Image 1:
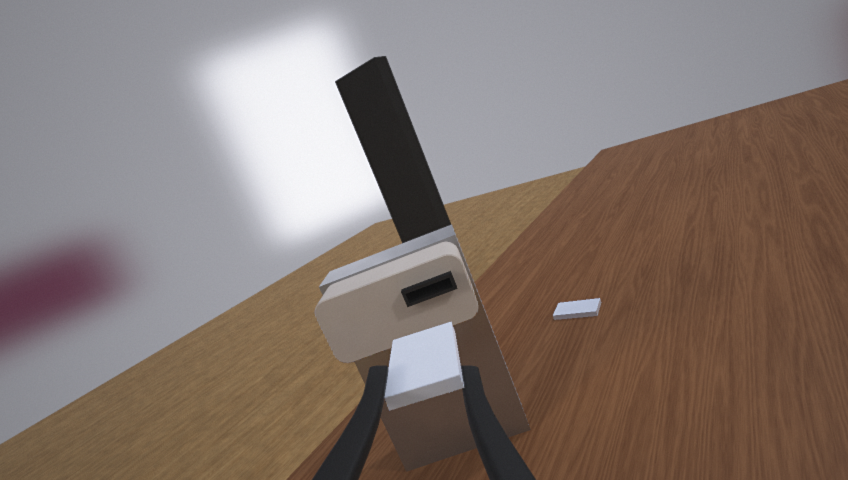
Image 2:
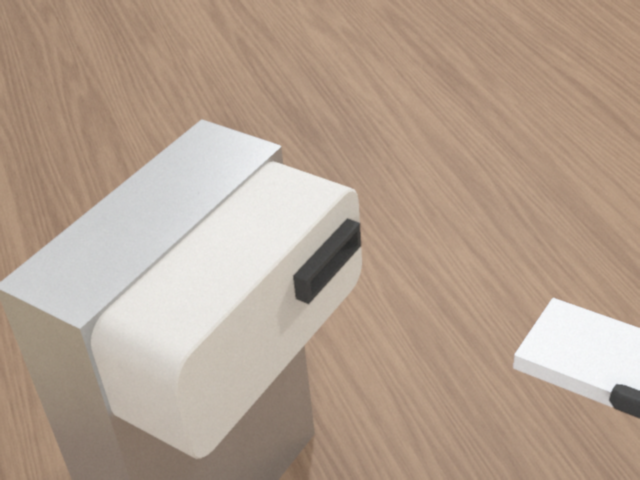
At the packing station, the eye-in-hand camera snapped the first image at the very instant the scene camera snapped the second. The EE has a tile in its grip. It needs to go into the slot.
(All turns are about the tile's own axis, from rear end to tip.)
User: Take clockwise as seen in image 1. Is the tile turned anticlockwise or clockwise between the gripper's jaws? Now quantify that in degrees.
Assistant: 18.9° anticlockwise
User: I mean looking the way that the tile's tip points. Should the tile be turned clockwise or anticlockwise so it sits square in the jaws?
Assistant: clockwise
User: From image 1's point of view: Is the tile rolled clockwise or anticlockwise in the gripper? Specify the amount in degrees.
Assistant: 18.9° anticlockwise
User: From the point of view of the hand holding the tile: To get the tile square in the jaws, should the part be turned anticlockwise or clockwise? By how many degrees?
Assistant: 18.9° clockwise
